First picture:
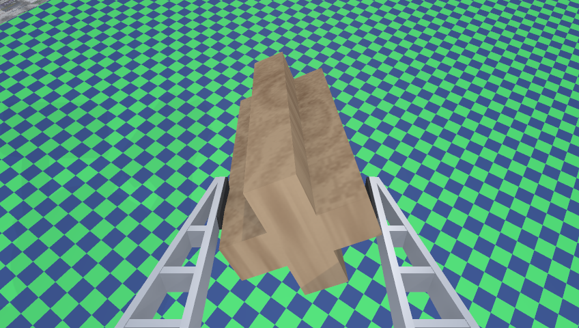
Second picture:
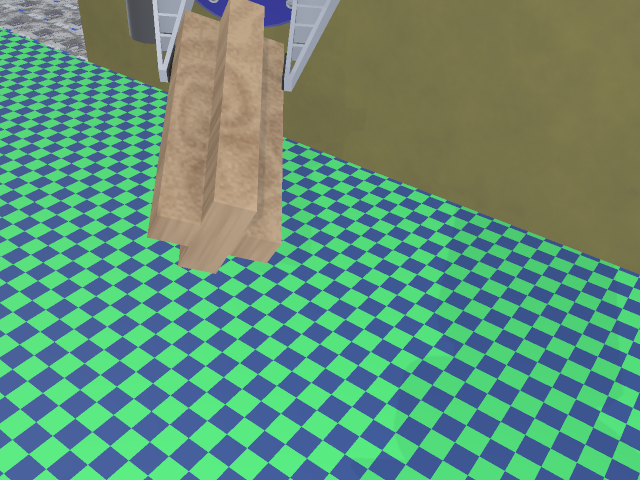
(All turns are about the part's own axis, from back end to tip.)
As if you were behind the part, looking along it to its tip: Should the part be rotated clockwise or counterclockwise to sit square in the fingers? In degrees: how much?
Clockwise, 21.7°
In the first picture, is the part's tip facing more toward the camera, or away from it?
Away
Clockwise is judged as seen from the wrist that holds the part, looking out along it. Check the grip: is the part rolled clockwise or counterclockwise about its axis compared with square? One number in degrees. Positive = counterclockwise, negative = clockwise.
21.7
